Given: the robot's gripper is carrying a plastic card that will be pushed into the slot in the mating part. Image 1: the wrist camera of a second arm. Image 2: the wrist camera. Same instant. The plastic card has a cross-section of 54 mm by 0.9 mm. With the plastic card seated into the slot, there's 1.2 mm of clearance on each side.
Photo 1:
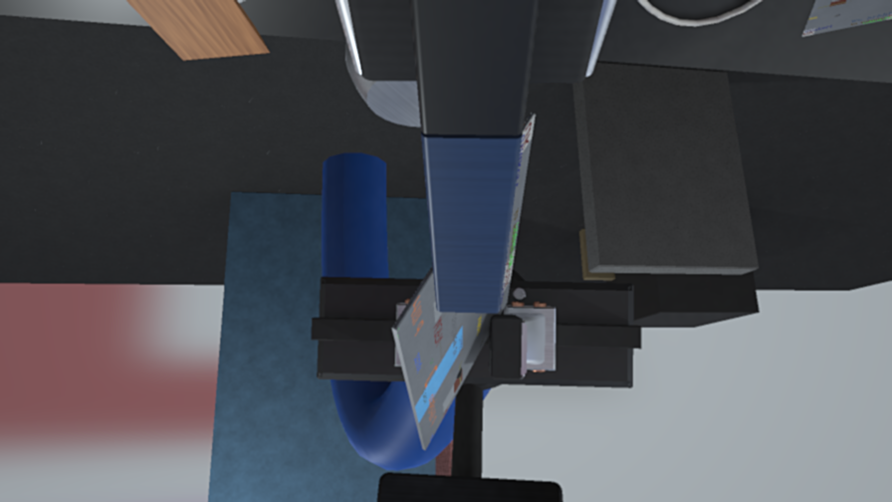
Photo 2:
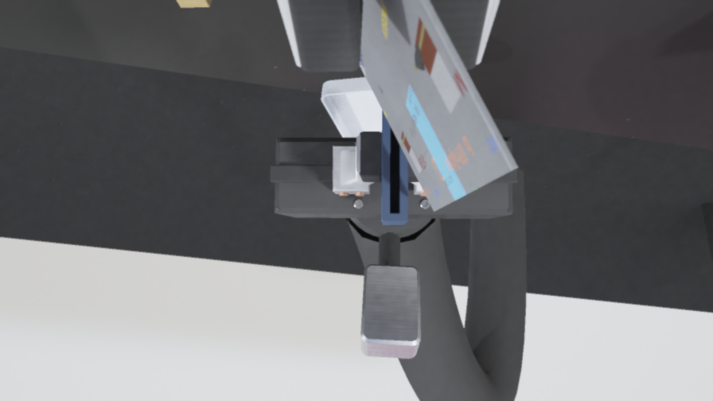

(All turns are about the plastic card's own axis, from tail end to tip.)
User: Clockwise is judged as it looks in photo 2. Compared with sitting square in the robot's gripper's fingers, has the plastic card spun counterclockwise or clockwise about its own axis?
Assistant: Counterclockwise
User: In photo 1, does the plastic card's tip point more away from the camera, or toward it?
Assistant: Toward
